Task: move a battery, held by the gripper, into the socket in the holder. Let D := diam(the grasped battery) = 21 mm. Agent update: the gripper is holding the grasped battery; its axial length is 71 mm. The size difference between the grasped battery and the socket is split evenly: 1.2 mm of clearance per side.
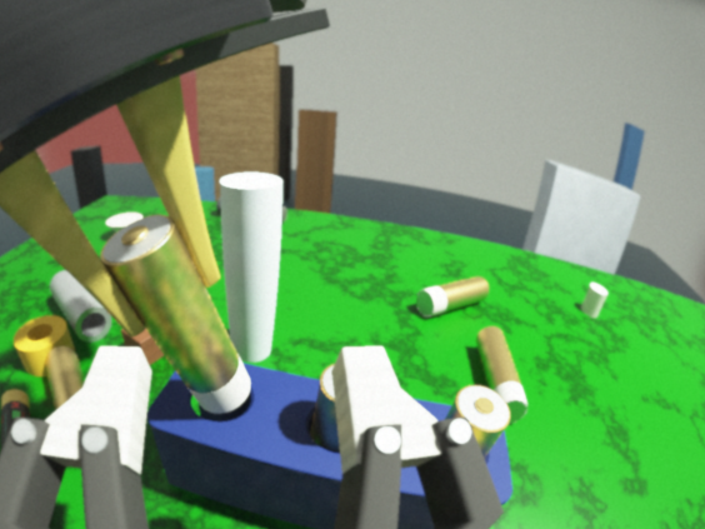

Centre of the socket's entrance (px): (221, 396)
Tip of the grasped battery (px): (223, 389)
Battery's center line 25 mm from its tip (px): (198, 348)
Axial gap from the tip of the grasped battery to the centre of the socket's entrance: 6 mm
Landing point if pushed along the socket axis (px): (224, 399)
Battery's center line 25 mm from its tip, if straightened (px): (220, 336)
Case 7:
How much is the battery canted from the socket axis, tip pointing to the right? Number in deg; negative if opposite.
17
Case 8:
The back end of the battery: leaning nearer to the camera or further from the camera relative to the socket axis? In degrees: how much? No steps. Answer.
Nearer, 9 degrees
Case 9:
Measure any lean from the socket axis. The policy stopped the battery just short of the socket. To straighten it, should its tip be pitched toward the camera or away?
Its tip should be pitched toward the camera.
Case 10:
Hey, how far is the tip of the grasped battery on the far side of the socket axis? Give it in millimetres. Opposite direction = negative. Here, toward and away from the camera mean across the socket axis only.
-1
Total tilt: 19 degrees
